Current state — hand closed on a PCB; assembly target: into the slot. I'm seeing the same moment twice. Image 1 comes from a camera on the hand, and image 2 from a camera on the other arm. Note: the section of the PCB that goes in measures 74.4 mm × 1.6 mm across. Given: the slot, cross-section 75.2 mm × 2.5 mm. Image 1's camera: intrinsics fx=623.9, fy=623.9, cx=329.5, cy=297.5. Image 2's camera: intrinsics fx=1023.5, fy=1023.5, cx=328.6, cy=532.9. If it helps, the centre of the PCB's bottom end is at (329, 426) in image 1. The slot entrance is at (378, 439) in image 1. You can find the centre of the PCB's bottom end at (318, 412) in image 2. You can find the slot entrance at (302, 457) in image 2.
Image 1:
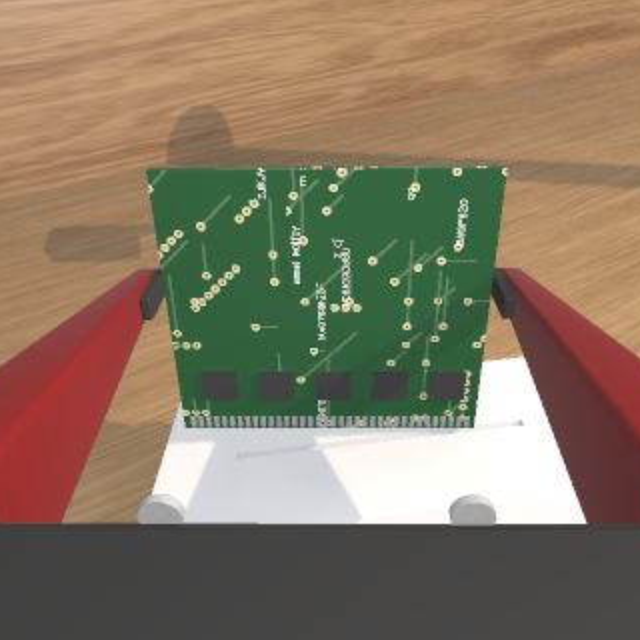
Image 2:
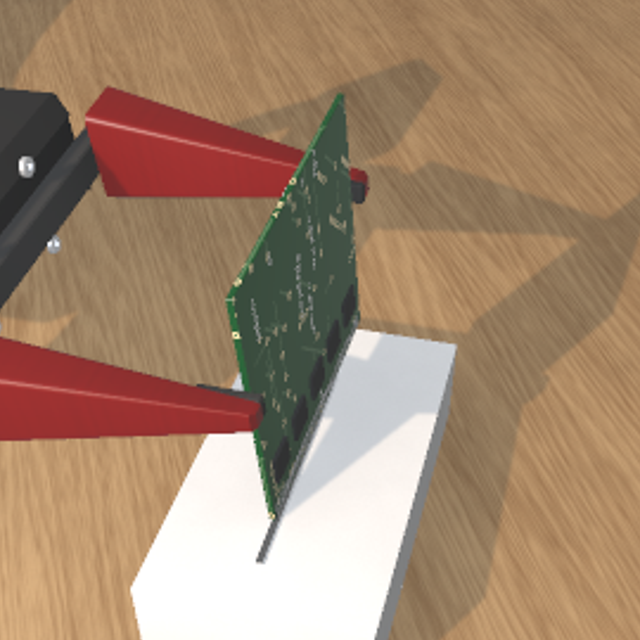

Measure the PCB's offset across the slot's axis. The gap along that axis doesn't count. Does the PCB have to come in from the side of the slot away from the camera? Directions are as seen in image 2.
Yes
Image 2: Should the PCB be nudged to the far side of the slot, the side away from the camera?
No
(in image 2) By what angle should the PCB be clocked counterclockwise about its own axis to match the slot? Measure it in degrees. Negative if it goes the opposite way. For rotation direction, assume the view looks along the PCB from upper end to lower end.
3
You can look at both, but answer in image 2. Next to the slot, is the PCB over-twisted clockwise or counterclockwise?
clockwise
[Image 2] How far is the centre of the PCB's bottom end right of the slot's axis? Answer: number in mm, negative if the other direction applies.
4.3
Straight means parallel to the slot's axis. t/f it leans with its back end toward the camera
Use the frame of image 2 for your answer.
true
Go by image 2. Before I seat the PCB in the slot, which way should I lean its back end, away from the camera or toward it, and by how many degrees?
Away from the camera, by 5 degrees.
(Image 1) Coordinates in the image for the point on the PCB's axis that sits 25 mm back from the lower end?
(328, 344)
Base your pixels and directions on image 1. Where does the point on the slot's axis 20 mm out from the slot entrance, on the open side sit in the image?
(372, 374)
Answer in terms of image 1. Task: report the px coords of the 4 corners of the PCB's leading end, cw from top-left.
(192, 424), (466, 424), (467, 428), (191, 428)
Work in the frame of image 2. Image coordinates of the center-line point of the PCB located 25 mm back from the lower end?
(309, 340)
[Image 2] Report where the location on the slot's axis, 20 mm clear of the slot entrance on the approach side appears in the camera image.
(301, 397)
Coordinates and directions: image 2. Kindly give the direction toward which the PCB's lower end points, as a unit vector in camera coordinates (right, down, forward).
[0.08, 0.61, 0.79]
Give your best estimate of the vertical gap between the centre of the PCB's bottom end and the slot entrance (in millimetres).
5.2
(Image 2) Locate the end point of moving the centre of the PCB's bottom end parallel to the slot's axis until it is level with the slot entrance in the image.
(318, 427)
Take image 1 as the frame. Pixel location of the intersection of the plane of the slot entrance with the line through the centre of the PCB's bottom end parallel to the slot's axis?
(331, 442)
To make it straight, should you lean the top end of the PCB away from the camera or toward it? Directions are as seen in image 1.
away
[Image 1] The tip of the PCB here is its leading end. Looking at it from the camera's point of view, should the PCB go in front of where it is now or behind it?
front
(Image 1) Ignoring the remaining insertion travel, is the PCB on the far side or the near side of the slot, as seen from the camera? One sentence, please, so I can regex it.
It is on the far side.
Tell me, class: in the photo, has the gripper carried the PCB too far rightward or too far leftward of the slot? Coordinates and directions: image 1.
It has carried it too far leftward.
